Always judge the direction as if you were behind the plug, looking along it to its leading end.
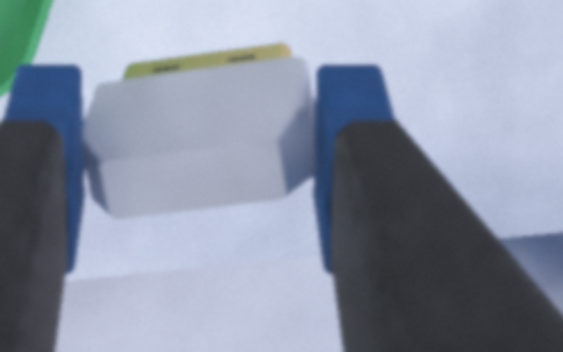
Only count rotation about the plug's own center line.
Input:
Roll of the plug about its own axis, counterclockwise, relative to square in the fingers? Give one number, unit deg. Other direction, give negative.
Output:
10
